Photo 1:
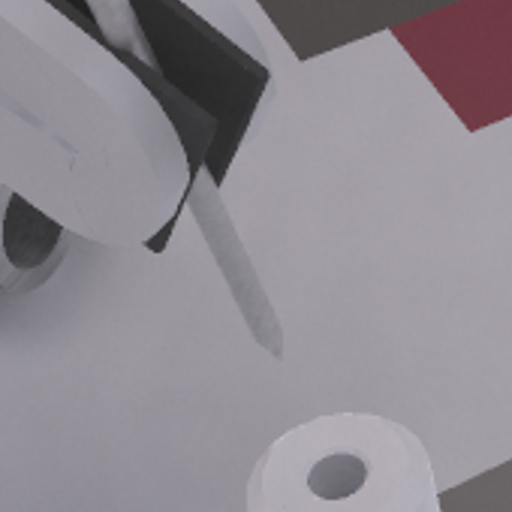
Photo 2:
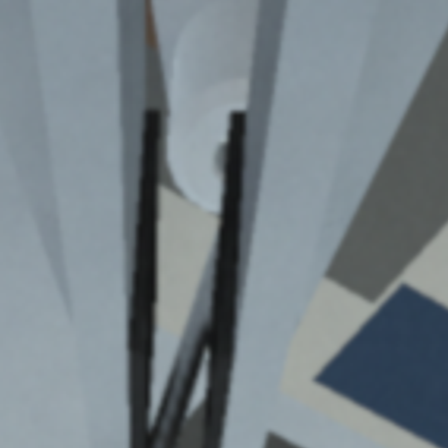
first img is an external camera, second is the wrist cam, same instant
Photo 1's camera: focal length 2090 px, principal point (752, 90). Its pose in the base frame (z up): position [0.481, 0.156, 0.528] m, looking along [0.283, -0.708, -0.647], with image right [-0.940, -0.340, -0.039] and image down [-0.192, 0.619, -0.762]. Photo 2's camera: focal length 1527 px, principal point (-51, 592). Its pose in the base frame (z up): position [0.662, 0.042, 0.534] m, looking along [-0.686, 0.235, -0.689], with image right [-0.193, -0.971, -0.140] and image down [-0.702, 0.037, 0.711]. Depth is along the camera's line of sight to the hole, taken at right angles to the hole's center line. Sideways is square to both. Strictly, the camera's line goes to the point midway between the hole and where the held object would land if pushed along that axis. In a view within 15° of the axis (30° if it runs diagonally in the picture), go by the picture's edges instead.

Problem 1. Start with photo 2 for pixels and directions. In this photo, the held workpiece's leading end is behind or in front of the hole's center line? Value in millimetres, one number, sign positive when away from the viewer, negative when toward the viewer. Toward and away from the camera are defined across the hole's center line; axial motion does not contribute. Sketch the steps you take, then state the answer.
Photo 2: tip at (235, 211), hole at (239, 160)
Photo 1: tip at (280, 358), hole at (336, 472)
Let g be the gap along the axis, d the offset away from photo 2's camera, and s the offset to the right in photo 2
s ≈ -0.3 mm
In photo 2 it looks 5.3 mm out along the axis: 0.5 g + 0.87 d = 5.3
In photo 1 it looks 11.5 mm out along the axis: 0.66 g - 0.52 d + 0.54 s = 11.5
Solving: g = 15.5 mm, d = -2.8 mm
=> -2.8
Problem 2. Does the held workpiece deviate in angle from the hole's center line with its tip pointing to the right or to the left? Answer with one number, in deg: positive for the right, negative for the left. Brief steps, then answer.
Tip at (235, 211)
30 mm back along its center line: (182, 378)
If it were straight, that would be at (232, 381)
The difference has a component of 49.8 px to the left
At about 10.61 px/mm, that's 49.8 / 10.61 = 4.7 mm
Its tail end leans asin(4.7 / 30) = 9° that way, so its tip points to the right
=> 9
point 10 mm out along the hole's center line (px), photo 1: (318, 404)
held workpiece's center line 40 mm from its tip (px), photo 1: (141, 70)
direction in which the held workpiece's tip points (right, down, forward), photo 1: [0.10, 0.66, 0.75]
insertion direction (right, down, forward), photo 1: [0.04, 0.76, 0.65]
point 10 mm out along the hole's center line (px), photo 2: (238, 206)
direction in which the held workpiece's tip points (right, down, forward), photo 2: [0.29, -0.70, 0.65]
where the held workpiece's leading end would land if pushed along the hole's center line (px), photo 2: (237, 139)
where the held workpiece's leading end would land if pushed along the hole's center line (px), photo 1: (310, 466)
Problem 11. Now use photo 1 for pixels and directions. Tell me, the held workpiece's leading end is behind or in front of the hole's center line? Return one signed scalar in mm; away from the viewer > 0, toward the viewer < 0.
1.7
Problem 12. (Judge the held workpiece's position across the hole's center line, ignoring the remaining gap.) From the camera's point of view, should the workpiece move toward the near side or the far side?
Toward the near side.
